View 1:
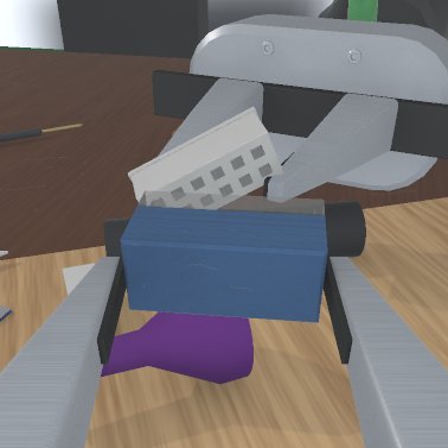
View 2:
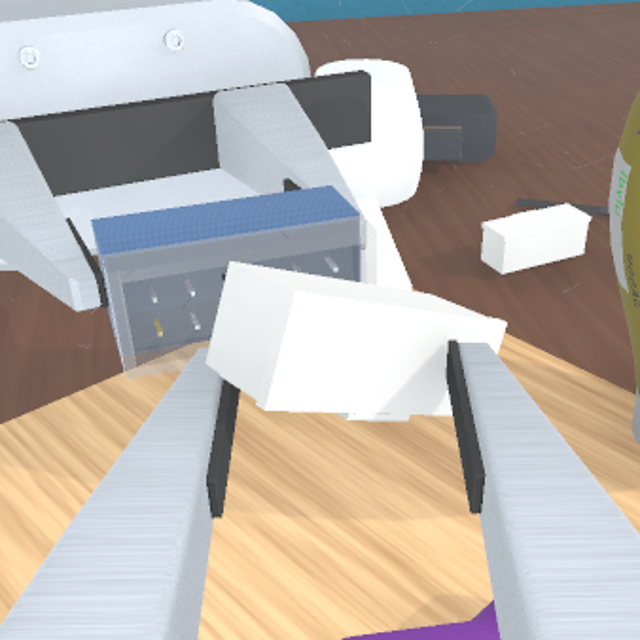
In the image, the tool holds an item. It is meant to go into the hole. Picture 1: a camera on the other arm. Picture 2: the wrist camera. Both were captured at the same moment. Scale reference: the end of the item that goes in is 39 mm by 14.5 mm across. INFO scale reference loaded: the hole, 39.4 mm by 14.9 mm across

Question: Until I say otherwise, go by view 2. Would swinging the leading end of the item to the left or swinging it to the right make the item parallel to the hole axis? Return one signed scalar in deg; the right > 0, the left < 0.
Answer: 19
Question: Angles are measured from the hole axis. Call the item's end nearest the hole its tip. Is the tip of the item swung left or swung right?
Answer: It's swung left.
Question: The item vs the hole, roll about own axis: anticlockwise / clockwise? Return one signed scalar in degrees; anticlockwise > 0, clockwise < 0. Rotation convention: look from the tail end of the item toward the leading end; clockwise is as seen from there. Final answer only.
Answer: -24
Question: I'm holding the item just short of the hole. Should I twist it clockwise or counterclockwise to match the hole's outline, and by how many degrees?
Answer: Counterclockwise, 24 degrees.
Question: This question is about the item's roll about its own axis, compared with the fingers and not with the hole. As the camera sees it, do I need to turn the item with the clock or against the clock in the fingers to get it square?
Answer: against
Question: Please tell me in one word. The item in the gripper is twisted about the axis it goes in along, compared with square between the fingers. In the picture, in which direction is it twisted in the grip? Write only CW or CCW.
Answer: CW
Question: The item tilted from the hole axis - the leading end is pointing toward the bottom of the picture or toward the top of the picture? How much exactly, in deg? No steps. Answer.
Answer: Down, 4°
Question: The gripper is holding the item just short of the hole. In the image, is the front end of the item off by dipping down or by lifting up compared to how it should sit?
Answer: down
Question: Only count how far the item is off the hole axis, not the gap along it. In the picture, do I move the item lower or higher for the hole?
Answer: Move it lower in the picture.
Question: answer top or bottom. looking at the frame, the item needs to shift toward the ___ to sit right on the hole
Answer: bottom
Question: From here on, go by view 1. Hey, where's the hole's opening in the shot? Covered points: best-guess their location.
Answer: (232, 228)
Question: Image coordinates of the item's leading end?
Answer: (212, 187)
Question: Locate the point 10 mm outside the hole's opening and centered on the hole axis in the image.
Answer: (236, 210)
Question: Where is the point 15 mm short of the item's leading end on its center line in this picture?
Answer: (201, 162)
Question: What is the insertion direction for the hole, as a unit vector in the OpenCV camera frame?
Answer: [-0.11, 0.59, -0.80]
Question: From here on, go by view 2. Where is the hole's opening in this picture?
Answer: (251, 305)
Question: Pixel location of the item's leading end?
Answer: (326, 326)
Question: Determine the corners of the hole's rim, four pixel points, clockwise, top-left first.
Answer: (121, 283), (365, 243), (366, 324), (136, 367)
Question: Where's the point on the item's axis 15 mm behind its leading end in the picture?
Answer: (393, 360)
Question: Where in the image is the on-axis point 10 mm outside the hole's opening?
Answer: (267, 332)
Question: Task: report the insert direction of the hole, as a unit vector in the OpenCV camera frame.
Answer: [-0.32, -0.52, 0.79]
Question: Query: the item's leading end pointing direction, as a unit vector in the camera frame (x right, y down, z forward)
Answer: [-0.62, -0.37, 0.69]
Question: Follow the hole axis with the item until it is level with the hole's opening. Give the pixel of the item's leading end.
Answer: (294, 280)
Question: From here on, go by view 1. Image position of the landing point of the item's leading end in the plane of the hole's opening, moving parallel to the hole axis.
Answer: (203, 216)
